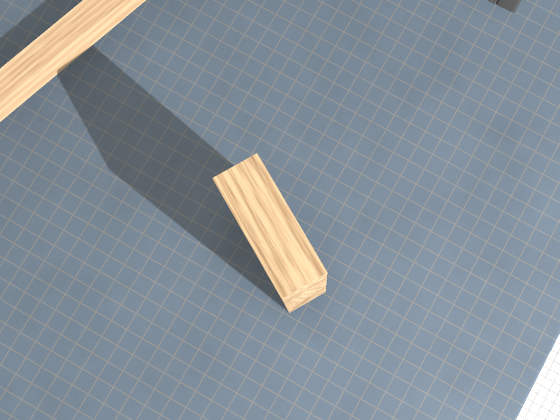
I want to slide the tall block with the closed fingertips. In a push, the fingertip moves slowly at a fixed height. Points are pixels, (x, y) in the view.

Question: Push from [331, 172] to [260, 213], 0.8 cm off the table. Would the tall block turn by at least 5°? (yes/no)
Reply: yes
